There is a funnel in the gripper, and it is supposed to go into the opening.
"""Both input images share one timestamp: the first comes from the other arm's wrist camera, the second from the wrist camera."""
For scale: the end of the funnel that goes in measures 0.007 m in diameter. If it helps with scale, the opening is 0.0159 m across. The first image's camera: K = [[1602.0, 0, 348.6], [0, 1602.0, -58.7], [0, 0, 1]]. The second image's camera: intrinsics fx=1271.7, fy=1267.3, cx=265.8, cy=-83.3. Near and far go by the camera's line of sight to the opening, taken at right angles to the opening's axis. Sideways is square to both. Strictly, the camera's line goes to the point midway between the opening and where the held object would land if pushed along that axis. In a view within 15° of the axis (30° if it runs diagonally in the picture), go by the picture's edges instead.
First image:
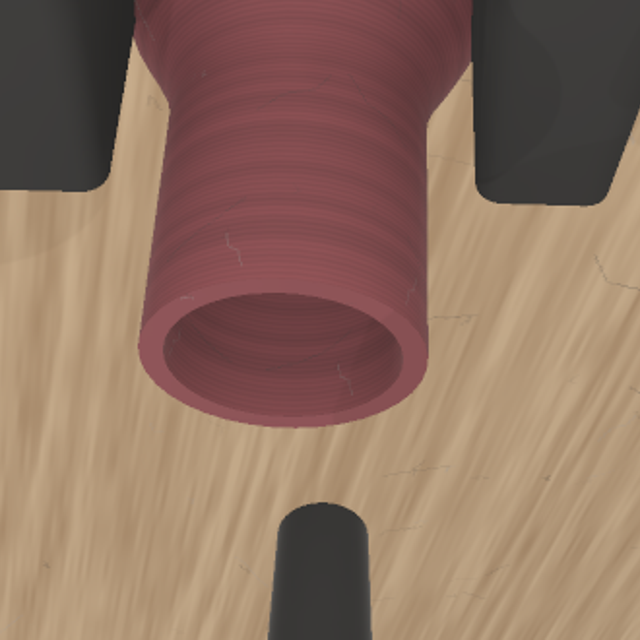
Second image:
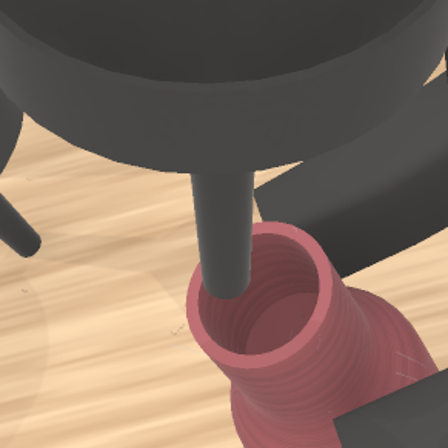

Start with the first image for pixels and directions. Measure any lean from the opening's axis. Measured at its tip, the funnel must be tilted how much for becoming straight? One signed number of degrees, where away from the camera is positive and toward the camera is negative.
-19°
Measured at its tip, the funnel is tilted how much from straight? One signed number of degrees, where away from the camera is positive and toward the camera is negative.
+19°
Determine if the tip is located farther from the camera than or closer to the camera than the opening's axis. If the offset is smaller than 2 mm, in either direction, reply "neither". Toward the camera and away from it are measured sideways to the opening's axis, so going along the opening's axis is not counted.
neither
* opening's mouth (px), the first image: x=283, y=358
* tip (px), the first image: x=322, y=535
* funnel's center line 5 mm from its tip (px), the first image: x=320, y=602
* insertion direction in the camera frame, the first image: [0.03, -0.71, 0.70]
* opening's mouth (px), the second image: x=258, y=292
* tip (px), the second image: x=226, y=277
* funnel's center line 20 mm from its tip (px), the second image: x=222, y=178
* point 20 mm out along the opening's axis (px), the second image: x=202, y=218
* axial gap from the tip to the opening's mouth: 11.5 mm
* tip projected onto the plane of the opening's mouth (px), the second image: x=257, y=317
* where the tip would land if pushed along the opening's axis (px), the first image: x=329, y=367
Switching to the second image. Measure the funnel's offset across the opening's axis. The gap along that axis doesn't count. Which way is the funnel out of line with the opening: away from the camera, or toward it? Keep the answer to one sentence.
It is out of line toward the camera.
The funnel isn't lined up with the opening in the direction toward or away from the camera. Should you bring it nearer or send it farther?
Farther
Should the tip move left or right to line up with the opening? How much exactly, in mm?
1.9 mm right
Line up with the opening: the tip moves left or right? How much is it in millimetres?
1.9 mm right
